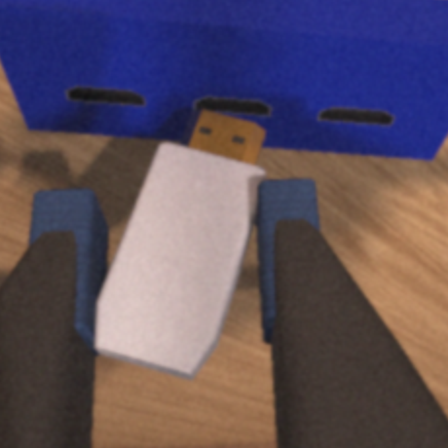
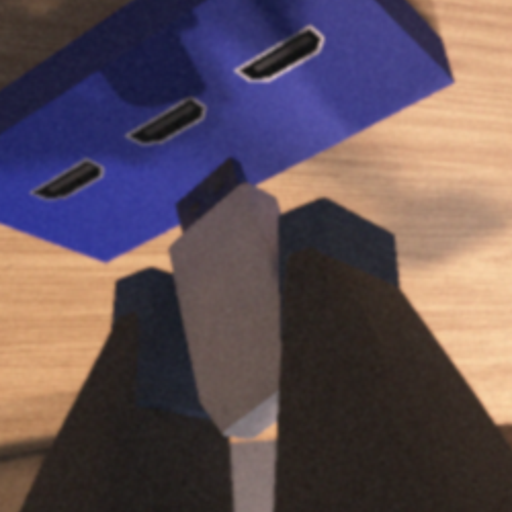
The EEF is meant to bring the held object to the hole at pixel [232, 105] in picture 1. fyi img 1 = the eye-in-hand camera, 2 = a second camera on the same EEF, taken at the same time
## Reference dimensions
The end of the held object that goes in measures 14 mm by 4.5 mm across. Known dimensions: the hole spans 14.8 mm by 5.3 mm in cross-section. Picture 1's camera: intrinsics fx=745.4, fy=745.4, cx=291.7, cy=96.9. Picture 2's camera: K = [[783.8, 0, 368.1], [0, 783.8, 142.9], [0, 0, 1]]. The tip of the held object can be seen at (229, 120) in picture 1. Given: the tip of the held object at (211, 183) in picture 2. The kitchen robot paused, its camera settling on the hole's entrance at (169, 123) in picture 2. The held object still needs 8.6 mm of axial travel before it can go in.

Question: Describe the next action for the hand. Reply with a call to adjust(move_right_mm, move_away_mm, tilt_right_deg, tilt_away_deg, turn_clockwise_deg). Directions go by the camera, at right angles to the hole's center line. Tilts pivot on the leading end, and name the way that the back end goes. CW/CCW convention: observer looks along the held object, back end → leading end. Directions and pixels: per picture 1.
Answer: adjust(0.5, 9.4, 13, -1, 3)

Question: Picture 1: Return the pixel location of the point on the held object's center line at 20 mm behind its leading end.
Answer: (194, 220)

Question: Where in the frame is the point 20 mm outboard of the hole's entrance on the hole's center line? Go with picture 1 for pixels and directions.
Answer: (225, 198)

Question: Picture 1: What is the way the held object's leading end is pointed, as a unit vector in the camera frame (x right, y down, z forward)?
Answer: [0.25, -0.83, 0.49]

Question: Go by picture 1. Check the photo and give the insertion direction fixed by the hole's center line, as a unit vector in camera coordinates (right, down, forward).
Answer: [0.03, -0.86, 0.51]

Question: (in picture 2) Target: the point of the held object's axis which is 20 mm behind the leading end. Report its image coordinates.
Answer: (236, 273)

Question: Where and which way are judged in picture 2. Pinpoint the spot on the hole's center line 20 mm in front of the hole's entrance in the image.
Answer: (172, 223)

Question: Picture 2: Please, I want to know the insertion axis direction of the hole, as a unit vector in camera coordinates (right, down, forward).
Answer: [-0.16, -0.81, 0.56]

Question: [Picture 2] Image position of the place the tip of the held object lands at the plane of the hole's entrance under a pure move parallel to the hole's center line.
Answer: (208, 144)

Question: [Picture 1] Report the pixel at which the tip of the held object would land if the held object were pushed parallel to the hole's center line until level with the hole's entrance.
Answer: (232, 81)

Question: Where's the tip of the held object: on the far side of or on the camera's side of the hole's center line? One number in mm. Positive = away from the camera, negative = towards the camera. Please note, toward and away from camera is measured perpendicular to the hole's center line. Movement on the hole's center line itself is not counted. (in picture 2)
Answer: 6.7
